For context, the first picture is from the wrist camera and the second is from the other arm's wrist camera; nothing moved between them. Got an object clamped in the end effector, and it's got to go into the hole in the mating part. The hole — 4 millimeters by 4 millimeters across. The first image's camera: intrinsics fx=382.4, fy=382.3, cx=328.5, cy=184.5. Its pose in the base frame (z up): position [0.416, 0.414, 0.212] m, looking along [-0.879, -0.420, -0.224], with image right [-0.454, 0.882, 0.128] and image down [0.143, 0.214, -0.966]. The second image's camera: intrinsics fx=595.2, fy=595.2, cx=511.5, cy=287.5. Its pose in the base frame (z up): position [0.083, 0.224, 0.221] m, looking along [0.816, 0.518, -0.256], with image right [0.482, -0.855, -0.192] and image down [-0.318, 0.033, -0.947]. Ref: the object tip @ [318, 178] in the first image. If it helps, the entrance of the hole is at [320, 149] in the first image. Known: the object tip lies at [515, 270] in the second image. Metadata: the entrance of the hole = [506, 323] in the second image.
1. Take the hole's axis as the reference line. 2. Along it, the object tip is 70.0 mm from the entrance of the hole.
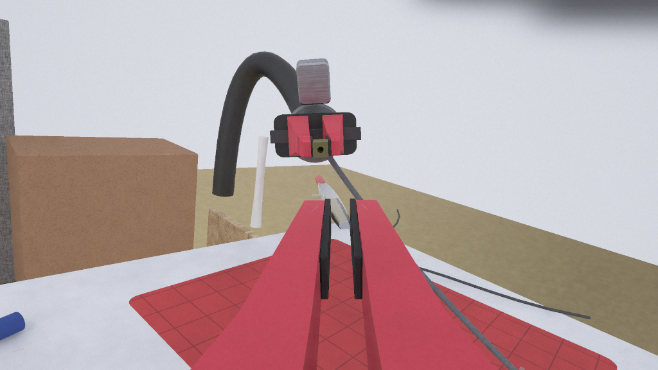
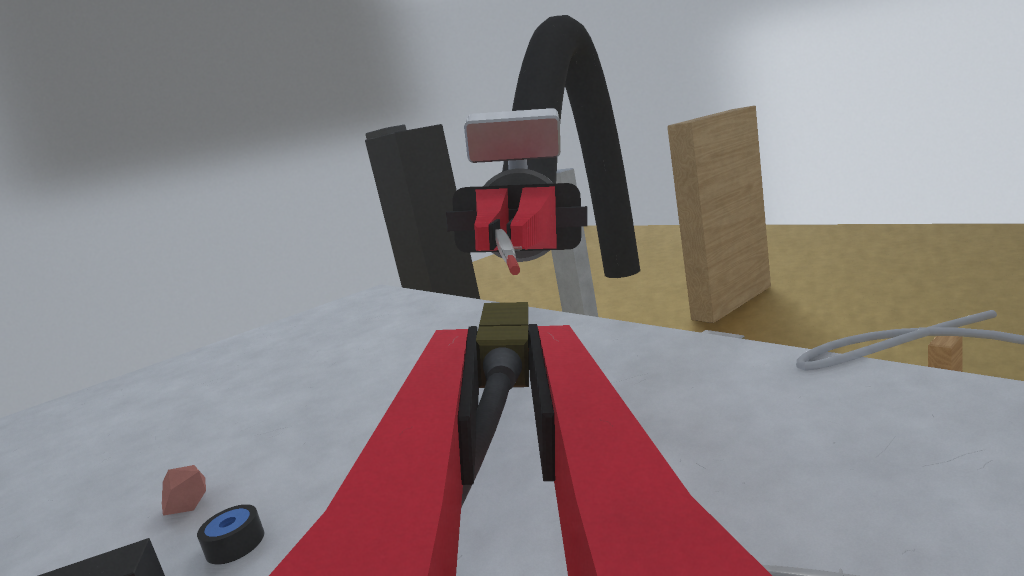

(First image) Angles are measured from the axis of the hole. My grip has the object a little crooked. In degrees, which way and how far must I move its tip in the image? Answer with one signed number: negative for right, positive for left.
-7°
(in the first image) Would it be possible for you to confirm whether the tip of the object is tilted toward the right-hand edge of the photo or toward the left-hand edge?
It is tilted toward the left-hand edge.
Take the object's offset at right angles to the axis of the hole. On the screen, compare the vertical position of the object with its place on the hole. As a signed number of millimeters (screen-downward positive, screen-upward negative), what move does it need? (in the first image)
-6.2 mm
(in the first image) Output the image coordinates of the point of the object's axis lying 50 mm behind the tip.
[333, 205]
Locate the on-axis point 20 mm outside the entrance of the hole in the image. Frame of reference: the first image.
[320, 153]
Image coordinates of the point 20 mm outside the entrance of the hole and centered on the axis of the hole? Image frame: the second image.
[509, 297]
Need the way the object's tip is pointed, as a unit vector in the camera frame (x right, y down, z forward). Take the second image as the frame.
[0.10, 0.28, -0.96]
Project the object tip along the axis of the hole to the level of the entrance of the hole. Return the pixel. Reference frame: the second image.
[508, 347]
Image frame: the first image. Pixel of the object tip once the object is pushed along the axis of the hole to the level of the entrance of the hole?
[320, 159]
